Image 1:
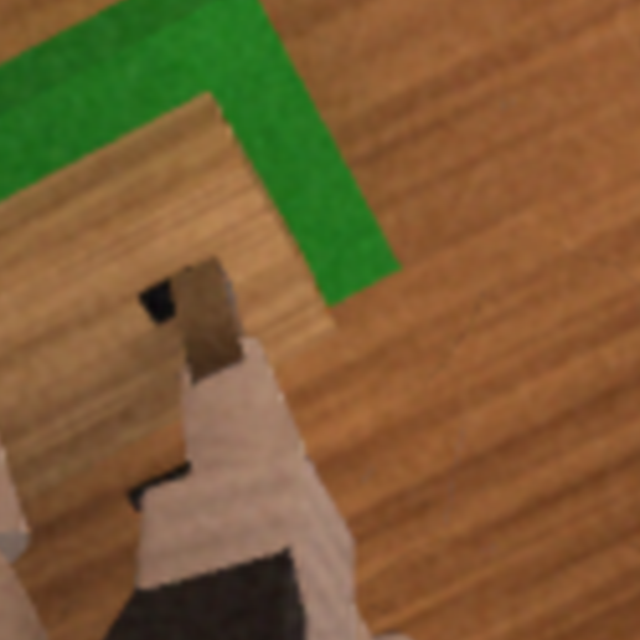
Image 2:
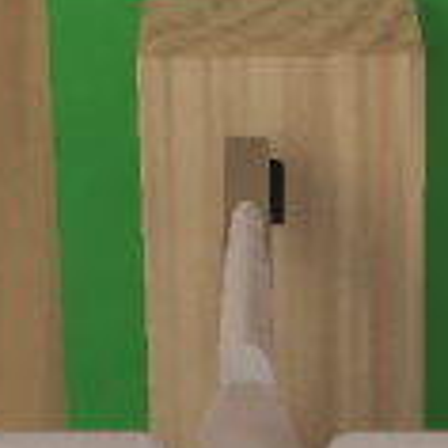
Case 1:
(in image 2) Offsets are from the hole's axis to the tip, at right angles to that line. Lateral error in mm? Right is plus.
-0.7 mm
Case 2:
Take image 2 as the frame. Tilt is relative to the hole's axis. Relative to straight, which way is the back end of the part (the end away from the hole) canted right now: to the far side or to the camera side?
Far side
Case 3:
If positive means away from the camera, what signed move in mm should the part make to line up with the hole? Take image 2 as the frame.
+2.5 mm
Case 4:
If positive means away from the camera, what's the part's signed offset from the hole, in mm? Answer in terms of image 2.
-2.5 mm
